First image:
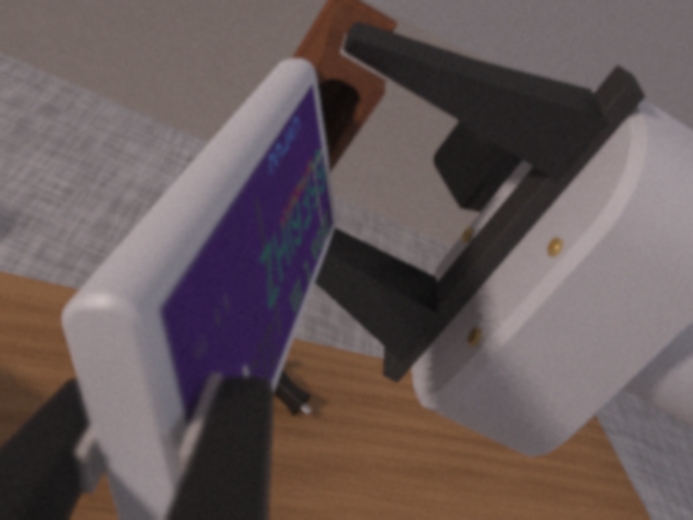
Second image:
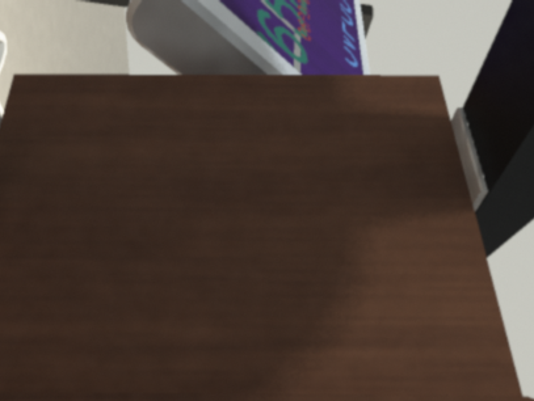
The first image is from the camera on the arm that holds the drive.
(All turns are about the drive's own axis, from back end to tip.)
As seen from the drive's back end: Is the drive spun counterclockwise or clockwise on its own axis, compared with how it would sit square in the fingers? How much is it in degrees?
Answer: Counterclockwise, 6 degrees
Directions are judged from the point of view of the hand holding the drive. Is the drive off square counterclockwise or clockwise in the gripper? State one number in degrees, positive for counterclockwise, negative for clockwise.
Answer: 6
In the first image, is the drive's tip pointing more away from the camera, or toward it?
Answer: Away
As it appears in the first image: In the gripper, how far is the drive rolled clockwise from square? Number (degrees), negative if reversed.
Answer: -6
